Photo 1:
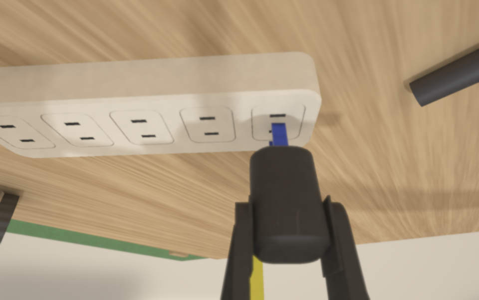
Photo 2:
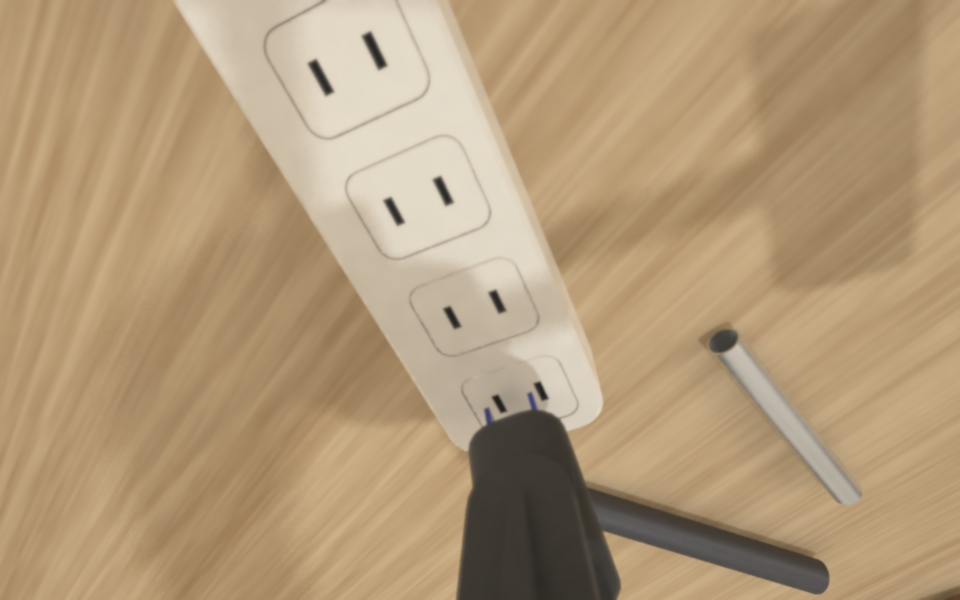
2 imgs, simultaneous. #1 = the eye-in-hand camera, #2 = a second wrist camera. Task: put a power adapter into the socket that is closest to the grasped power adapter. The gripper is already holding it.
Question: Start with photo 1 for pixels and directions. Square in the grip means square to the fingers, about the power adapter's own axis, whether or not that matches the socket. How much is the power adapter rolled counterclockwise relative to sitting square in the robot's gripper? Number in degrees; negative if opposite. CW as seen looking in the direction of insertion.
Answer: 0

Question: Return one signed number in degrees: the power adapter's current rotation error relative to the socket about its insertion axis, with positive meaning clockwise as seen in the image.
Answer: 4

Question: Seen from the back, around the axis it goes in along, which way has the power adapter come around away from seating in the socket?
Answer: Clockwise

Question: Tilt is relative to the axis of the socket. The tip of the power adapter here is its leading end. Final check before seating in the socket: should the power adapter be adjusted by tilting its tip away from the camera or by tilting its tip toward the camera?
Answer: It should be adjusted by tilting its tip 8° toward the camera.

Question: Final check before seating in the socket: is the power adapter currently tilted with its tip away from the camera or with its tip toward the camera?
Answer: It is tilted with its tip 8° away from the camera.

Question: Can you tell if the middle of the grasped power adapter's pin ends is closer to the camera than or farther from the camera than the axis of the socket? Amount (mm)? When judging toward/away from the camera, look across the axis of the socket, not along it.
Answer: farther, 2.7 mm

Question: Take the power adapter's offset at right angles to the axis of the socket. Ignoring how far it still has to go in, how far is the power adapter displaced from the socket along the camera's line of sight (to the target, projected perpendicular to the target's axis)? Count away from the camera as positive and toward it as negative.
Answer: +2.7 mm
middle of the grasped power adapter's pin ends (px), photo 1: (276, 132)
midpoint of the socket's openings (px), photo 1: (276, 123)
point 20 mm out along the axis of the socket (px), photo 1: (280, 161)
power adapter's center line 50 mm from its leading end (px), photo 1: (288, 237)
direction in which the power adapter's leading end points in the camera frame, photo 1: [0.00, -0.79, 0.62]
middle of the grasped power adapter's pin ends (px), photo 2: (511, 407)
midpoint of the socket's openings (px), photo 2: (520, 397)
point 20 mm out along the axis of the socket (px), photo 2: (522, 450)
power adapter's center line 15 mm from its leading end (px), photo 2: (520, 445)
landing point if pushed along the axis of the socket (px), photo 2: (511, 399)
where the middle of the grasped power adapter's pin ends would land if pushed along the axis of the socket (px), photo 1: (276, 127)
